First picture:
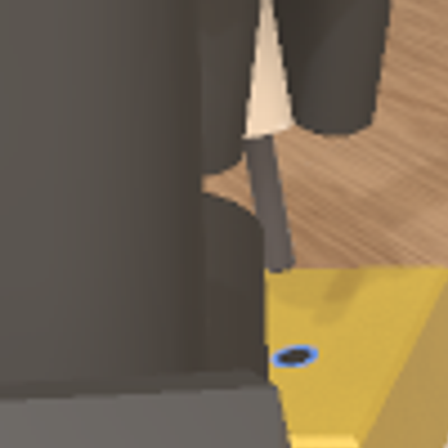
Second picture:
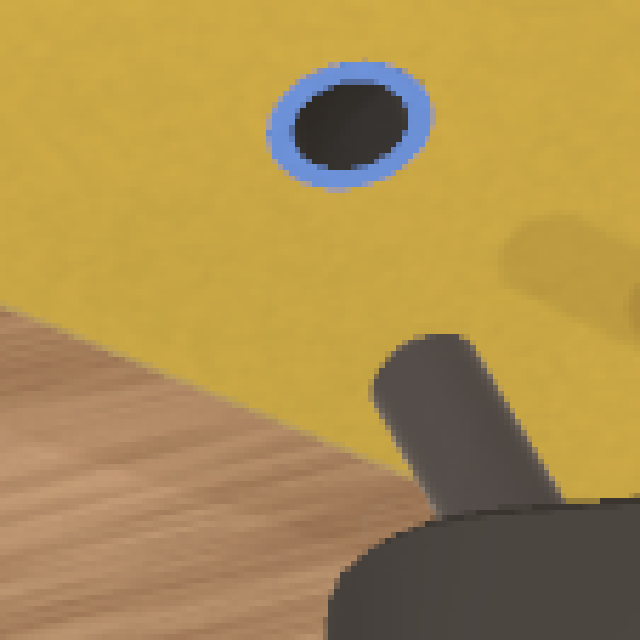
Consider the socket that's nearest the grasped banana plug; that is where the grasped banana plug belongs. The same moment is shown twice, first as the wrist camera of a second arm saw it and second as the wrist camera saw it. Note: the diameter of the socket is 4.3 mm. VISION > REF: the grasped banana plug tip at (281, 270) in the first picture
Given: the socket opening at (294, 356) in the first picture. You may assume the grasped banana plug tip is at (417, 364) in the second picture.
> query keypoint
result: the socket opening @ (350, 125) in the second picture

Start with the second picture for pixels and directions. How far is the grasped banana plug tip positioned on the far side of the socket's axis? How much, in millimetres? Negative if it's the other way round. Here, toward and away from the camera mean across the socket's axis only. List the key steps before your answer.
The second picture: leading end at (417, 364), socket at (350, 125)
The first picture: leading end at (281, 270), socket at (294, 356)
Let g be the gap along the axis, d the offset away from the second picture's camera, and s the offset to the right in the second picture
s ≈ 0.0 mm
In the second picture it looks 8.4 mm out along the axis: 0.68 g + 0.73 d = 8.4
In the first picture it looks 0.0 mm across the axis (right is positive): 0.87 d - 0.49 s = 0.0
Solving: g = 12.4 mm, d = 0.0 mm
Final answer: 0.0

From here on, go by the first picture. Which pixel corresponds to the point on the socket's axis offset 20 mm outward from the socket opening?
(272, 215)

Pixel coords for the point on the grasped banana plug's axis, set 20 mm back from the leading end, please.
(253, 115)

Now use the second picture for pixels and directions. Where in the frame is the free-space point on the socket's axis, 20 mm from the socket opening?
(464, 526)

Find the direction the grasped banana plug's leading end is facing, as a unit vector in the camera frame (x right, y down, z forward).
[-0.44, -0.72, 0.54]

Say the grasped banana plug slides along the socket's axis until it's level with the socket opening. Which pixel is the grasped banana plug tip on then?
(349, 125)

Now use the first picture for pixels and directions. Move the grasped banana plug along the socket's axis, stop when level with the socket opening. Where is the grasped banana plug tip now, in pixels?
(294, 357)
